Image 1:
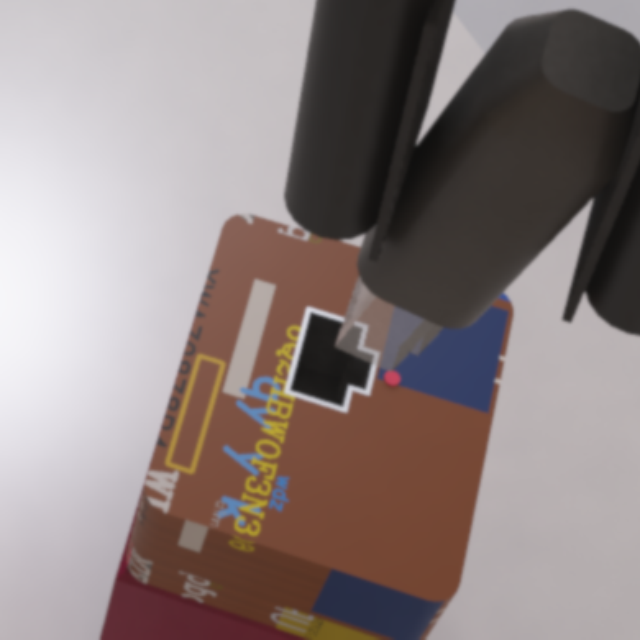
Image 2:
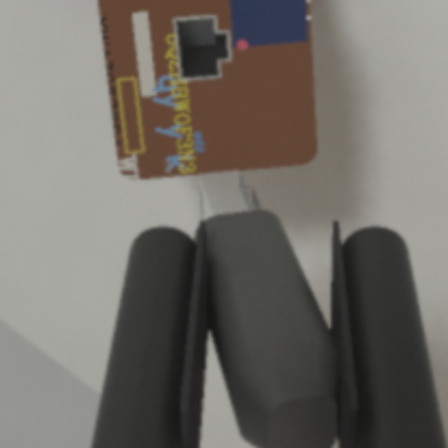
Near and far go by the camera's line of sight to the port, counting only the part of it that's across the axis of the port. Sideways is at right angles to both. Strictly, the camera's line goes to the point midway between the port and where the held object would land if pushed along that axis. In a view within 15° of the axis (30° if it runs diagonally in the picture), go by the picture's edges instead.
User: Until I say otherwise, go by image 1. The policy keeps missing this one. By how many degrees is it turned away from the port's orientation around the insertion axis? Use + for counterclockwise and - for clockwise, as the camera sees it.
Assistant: -4°
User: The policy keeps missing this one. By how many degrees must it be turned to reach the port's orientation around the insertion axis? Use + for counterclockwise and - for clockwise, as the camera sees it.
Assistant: 4°
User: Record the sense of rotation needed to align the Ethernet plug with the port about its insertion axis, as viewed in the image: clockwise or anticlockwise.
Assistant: anticlockwise
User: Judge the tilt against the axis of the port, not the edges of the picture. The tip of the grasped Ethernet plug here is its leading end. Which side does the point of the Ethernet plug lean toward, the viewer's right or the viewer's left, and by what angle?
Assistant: The viewer's left, 9°
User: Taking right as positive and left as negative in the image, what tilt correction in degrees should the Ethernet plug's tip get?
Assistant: 9°
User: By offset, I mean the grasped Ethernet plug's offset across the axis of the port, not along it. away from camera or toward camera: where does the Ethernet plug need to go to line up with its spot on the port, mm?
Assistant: away from camera, 12 mm
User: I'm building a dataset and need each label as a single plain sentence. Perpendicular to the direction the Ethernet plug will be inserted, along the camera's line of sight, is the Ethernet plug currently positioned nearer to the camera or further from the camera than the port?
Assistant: It is positioned nearer to the camera.
